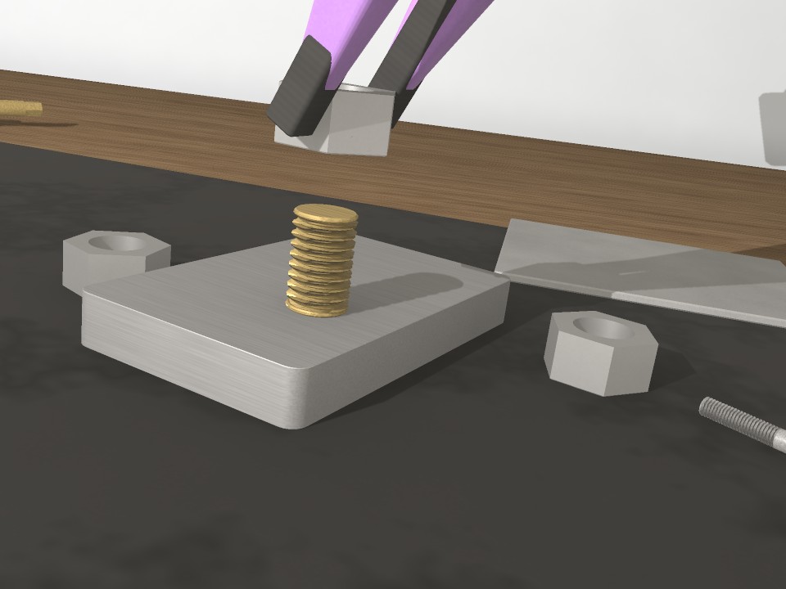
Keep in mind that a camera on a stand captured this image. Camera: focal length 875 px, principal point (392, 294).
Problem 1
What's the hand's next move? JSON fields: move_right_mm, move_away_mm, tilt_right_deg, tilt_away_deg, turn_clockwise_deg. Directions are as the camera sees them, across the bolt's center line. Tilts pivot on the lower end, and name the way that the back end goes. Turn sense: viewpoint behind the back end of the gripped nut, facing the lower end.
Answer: {"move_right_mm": 0.0, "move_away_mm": 0.0, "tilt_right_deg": 0, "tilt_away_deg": 0, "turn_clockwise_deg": 0}
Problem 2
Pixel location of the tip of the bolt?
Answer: (326, 210)
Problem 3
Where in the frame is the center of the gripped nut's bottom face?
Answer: (333, 145)
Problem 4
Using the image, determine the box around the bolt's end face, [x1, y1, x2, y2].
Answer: [296, 203, 356, 218]
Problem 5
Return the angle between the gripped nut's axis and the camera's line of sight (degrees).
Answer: 82.4°
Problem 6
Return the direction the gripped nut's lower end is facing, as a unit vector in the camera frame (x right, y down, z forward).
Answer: [-0.12, 0.95, 0.29]
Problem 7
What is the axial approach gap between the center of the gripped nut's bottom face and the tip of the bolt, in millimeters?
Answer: 15.7 mm
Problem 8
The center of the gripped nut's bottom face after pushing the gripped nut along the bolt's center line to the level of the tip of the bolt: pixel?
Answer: (326, 210)
